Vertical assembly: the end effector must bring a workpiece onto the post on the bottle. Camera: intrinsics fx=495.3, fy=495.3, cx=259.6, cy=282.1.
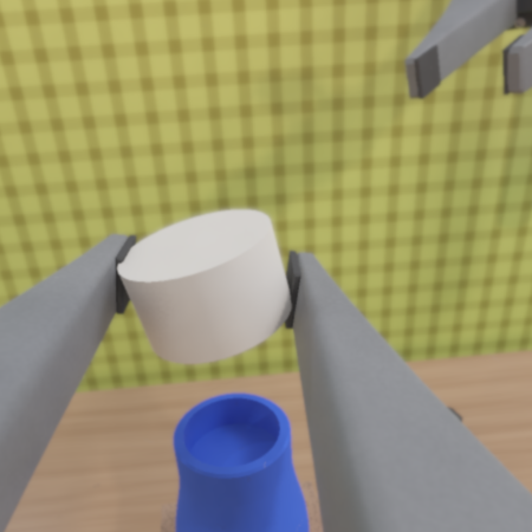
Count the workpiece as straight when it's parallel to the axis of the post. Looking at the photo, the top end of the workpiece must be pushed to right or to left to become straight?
right

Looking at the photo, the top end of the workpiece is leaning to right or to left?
left

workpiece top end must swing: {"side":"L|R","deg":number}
{"side":"R","deg":11}

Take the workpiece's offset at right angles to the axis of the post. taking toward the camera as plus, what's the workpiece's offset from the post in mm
-3 mm

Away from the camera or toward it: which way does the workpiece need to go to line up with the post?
toward

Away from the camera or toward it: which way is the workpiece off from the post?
away
